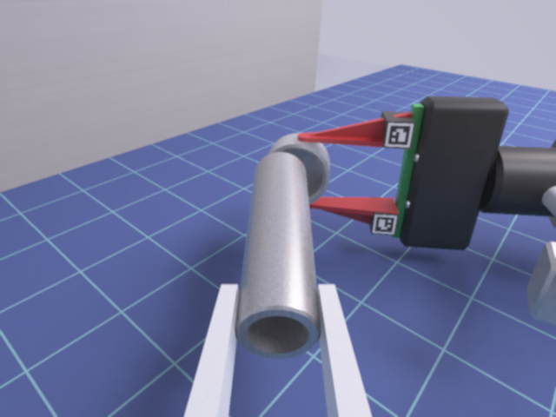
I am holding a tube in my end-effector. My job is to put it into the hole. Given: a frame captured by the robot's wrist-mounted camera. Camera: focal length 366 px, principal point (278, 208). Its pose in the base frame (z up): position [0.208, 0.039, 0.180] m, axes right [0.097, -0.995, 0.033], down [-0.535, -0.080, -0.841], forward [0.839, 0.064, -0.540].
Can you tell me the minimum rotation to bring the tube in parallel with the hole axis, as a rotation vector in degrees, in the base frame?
[0, 8, -6]
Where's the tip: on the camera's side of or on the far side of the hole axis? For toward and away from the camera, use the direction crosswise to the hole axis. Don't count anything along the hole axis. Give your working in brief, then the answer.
Tip at (280, 175), hole at (295, 176)
Gap along the axis ≈ 6.6 mm
Pushed straight in, it lands at (281, 171)
Its miss has a component of 1.7 px towards the camera
Scale that way ≈ 1.34 px/mm
Offset = 1.7 / 1.34 = 1.3 mm
Final answer: camera's side
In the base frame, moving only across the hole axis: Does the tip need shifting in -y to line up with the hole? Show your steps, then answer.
Move right ≈ 10.4 mm, along [-0.04, -0.99, -0.16]
Move away from the camera ≈ 1.3 mm, along [-0.07, 0.16, -0.98]
y: 10.4 × -0.99 + 1.3 × 0.16 = -10.1 mm
Final answer: yes
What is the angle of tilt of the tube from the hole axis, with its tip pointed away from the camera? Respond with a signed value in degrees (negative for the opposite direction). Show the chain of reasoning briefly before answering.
Tip at (280, 175)
50 mm back along its center line: (279, 221)
If it were straight, that would be at (269, 210)
The difference has a component of 8.7 px away from the camera
At about 1.55 px/mm, that's 8.7 / 1.55 = 5.6 mm
Its tail end leans asin(5.6 / 50) = 6° that way, so its tip points towards the camera
Final answer: -6
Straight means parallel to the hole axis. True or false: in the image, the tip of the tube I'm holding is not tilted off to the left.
False
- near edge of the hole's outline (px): (302, 151)
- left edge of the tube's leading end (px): (254, 170)
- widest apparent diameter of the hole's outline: 55 px
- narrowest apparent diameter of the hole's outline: 50 px
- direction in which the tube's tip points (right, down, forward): [0.01, -0.59, 0.81]
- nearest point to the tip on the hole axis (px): (294, 180)
